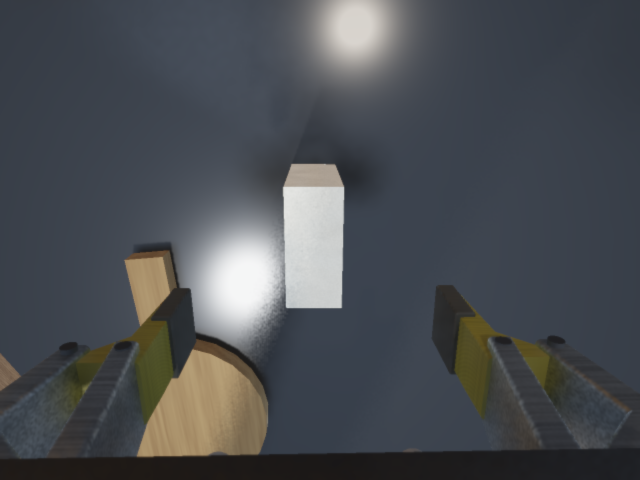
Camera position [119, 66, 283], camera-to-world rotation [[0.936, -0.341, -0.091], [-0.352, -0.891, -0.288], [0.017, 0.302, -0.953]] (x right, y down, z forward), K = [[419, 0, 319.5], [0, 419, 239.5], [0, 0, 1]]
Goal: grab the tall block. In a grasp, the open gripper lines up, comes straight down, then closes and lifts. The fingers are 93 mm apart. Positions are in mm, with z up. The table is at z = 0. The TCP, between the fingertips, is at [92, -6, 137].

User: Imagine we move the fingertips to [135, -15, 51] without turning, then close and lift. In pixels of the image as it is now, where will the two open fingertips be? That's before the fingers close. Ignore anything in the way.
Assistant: [309, 235] and [469, 234]

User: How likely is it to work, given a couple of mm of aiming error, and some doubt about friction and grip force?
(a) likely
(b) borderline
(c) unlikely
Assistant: c
